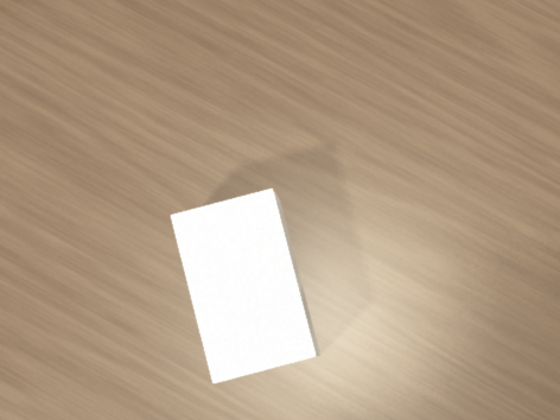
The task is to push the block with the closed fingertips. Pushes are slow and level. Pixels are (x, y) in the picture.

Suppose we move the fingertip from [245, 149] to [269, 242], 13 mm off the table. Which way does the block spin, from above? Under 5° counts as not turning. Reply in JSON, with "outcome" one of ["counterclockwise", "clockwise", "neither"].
{"outcome": "clockwise"}
